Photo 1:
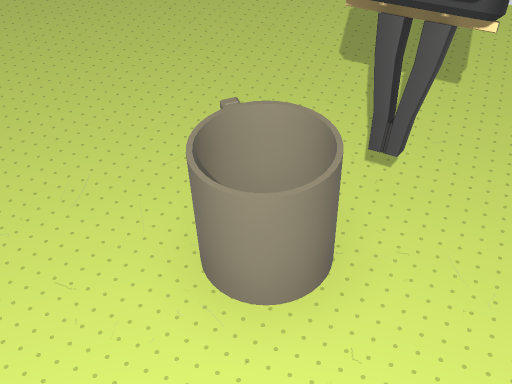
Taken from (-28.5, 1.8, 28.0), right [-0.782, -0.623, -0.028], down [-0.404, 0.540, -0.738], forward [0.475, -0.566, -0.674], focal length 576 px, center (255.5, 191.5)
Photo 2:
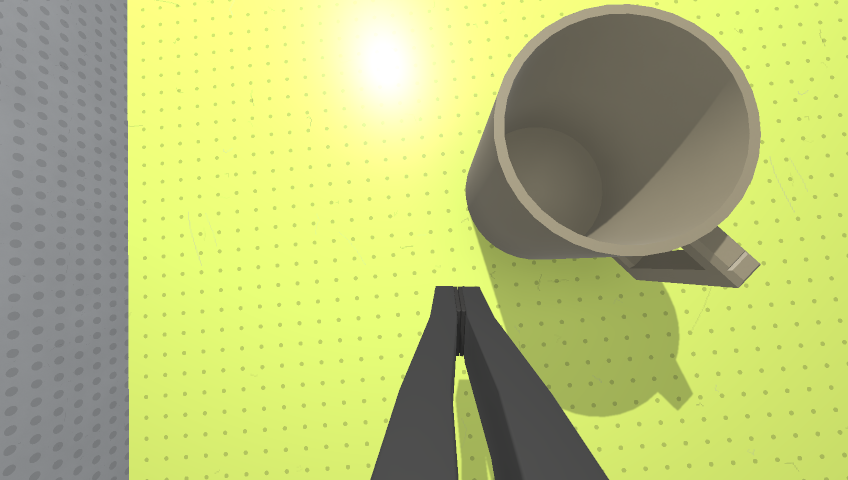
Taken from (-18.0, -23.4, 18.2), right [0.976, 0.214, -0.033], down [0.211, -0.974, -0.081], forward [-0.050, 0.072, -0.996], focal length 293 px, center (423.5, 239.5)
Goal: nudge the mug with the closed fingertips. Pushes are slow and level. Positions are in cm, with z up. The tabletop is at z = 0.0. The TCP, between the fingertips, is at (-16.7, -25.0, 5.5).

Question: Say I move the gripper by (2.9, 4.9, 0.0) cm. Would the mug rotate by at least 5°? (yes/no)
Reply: no

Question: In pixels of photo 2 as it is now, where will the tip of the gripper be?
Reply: (545, 209)

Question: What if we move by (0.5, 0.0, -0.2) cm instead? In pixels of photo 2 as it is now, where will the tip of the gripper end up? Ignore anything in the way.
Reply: (467, 308)

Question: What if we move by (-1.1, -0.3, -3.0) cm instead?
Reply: (431, 300)

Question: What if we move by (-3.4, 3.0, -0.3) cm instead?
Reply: (395, 224)

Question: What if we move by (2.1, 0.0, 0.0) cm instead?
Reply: (505, 318)

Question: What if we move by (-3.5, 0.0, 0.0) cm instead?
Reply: (378, 289)

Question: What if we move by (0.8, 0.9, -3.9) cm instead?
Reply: (468, 284)

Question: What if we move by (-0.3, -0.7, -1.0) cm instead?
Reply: (445, 316)
